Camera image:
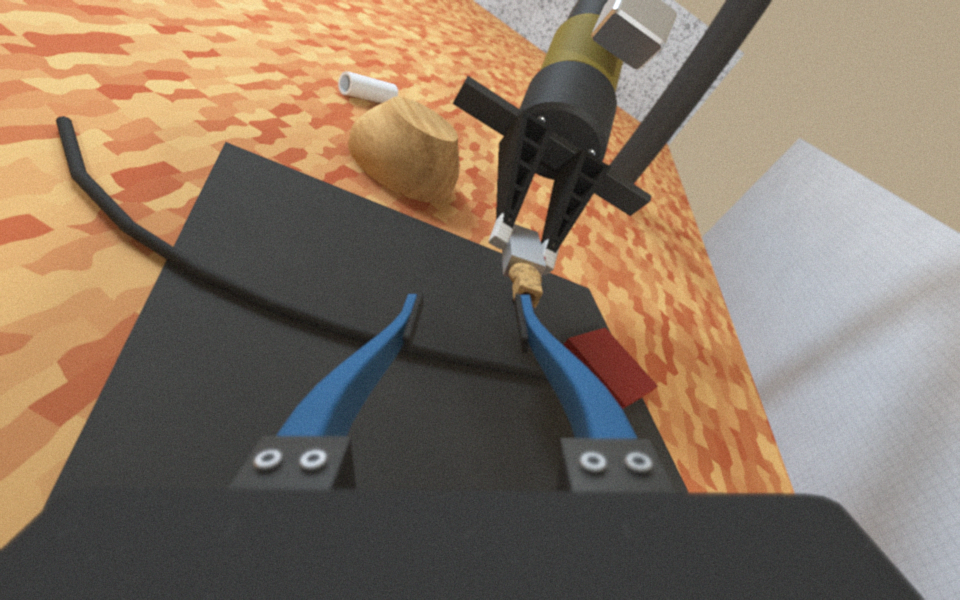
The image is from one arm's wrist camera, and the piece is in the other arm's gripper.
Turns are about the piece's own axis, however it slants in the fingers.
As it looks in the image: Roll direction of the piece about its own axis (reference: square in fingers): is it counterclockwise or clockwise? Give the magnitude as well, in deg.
Counterclockwise, 11.4 deg
